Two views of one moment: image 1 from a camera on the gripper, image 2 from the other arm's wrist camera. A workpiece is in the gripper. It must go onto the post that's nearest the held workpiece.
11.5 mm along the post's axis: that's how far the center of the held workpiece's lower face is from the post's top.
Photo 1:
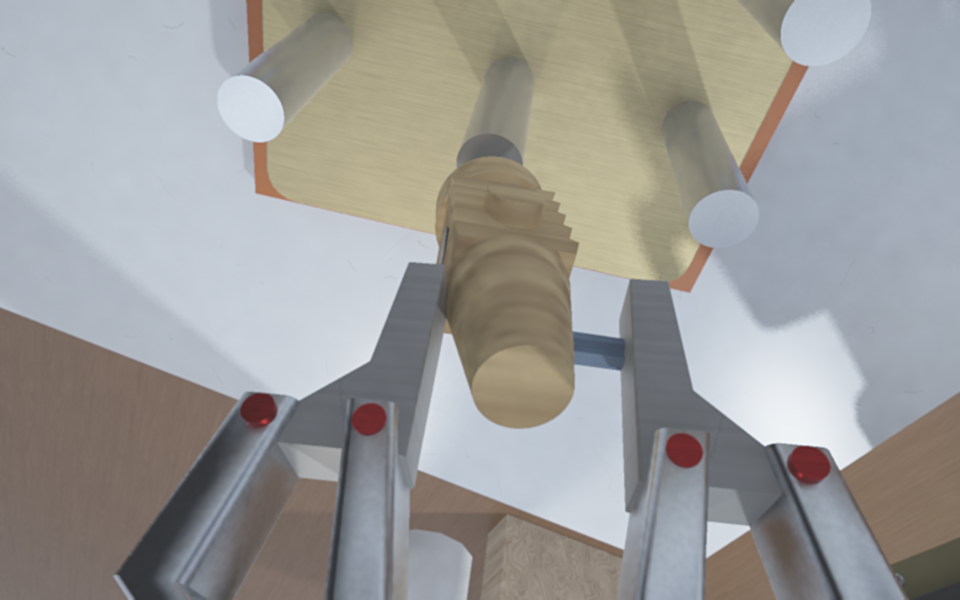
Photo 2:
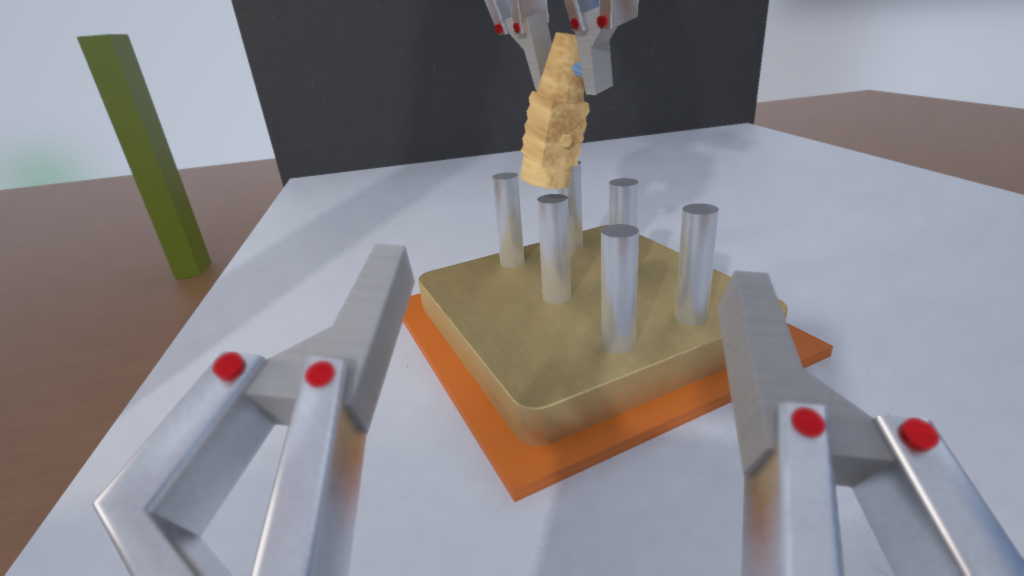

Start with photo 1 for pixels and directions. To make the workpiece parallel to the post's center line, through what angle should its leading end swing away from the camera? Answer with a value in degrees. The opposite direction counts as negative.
-10.6

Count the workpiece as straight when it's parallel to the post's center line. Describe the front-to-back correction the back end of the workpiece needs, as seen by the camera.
Leaning away from the camera

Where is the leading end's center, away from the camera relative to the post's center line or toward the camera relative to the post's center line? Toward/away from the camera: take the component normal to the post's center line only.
Away
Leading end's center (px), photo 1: (490, 210)
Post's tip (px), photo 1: (489, 165)
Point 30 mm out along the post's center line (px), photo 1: (474, 228)
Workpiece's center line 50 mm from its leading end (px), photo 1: (510, 317)
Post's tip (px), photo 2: (552, 198)
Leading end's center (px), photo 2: (544, 180)
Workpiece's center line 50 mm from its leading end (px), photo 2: (563, 79)
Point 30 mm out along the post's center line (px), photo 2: (549, 142)
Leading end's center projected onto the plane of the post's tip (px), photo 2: (545, 201)
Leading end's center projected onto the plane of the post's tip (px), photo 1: (495, 187)

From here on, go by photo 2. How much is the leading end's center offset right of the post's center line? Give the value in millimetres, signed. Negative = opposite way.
-3.6
